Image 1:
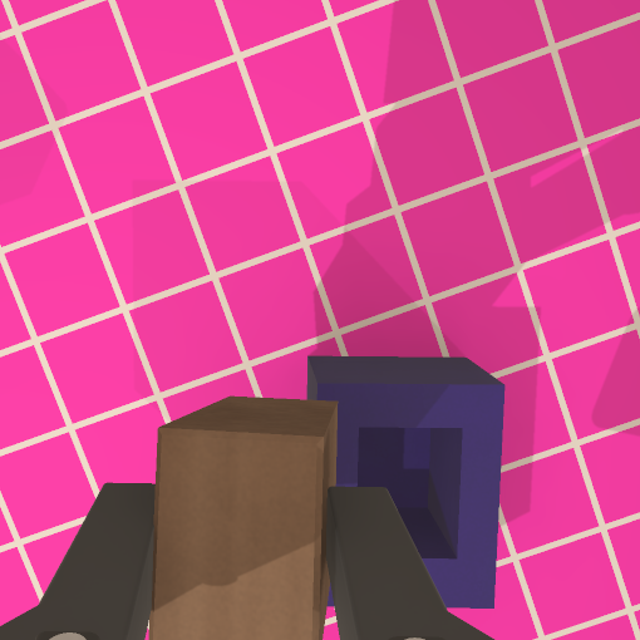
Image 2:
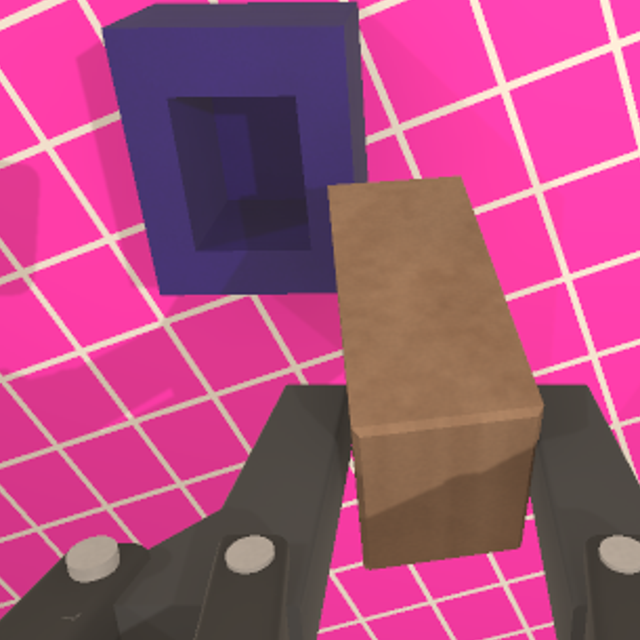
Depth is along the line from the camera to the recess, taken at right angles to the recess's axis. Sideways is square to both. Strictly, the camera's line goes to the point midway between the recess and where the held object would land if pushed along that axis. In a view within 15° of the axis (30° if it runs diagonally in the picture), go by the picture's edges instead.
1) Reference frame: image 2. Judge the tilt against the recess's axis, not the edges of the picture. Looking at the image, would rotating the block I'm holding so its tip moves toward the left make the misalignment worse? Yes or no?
Yes
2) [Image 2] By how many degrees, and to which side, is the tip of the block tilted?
12° to the left
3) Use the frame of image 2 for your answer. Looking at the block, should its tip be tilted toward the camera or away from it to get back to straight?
away
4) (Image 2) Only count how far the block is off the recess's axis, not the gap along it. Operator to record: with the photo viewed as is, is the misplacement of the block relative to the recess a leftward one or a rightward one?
Rightward
